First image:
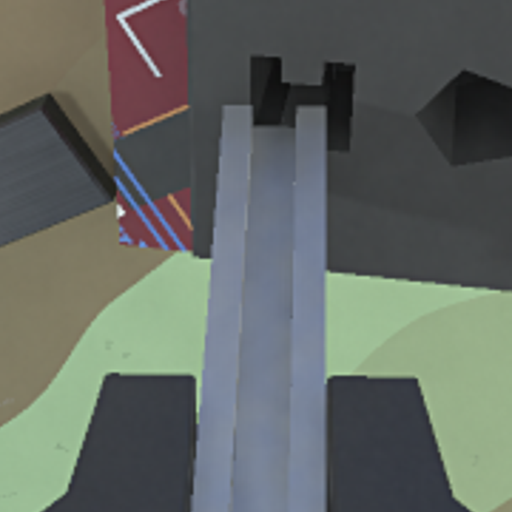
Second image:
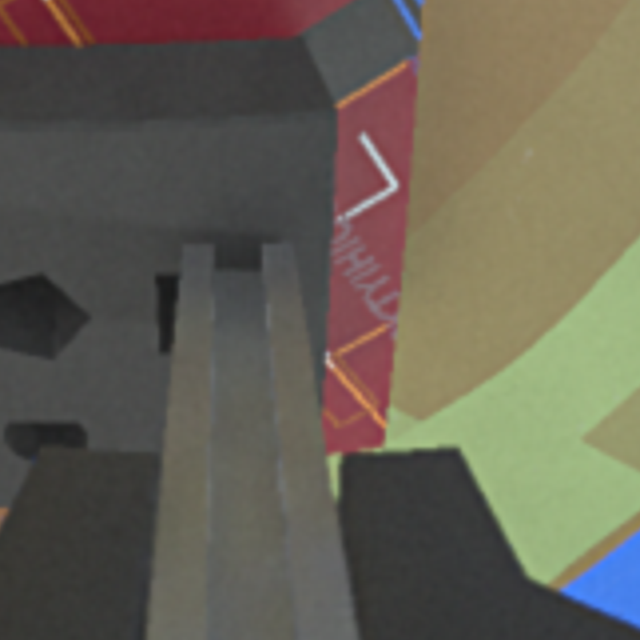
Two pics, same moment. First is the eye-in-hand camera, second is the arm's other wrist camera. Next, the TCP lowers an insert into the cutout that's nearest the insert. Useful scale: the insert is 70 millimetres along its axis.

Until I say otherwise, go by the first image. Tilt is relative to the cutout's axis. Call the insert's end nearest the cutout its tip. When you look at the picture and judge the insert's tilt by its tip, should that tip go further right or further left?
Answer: The tip should go further right.
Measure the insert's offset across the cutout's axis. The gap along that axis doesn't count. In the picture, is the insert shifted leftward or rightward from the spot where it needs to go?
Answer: It's shifted leftward.
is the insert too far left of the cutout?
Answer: yes
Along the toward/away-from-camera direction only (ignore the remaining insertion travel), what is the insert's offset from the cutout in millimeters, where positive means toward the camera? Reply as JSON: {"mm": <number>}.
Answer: {"mm": -5.0}
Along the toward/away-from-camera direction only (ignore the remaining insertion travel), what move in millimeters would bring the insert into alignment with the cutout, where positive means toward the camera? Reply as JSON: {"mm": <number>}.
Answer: {"mm": 5.0}
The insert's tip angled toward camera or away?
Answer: toward
